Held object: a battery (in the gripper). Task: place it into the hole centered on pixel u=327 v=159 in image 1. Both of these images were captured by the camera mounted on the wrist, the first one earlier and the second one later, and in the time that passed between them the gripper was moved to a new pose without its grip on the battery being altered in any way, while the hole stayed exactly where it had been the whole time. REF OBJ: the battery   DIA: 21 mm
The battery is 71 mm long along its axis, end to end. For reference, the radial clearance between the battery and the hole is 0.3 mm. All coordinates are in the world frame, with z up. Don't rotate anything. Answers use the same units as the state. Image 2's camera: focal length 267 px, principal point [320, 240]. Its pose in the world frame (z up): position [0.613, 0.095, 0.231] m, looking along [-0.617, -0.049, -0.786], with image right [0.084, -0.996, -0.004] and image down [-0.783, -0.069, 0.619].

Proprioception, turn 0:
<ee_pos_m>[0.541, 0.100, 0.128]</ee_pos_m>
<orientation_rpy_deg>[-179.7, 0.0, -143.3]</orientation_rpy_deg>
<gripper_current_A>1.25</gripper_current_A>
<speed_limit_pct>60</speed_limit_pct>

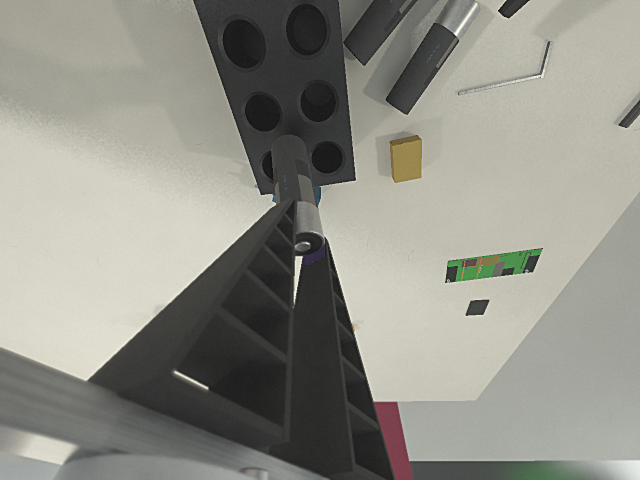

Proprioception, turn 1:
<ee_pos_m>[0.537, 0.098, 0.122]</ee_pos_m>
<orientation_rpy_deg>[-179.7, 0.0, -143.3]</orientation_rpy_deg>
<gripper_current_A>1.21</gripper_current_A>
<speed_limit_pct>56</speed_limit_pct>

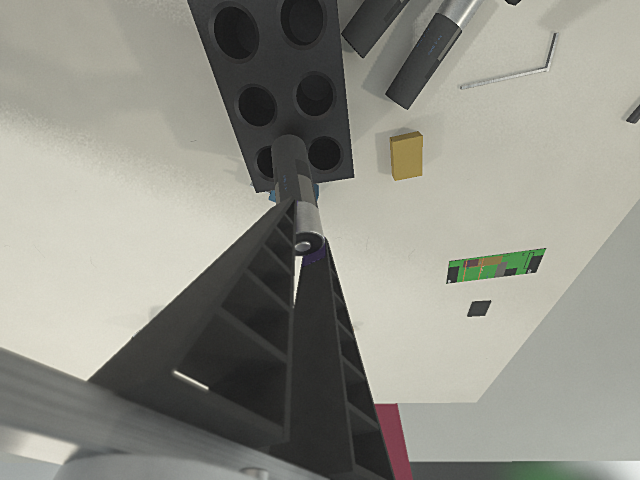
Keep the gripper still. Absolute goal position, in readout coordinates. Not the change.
[0.537, 0.098, 0.122]
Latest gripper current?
1.21 A
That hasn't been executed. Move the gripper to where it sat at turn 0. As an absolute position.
[0.541, 0.100, 0.128]
